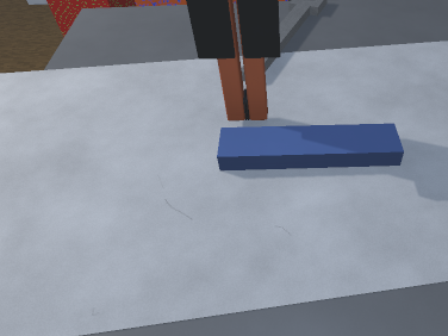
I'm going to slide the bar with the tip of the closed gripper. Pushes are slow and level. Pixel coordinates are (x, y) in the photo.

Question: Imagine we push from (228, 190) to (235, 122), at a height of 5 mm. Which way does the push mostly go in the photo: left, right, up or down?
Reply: up

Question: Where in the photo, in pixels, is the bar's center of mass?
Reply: (309, 146)

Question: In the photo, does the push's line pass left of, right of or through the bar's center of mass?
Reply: Left of it

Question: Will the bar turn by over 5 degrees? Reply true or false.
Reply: true
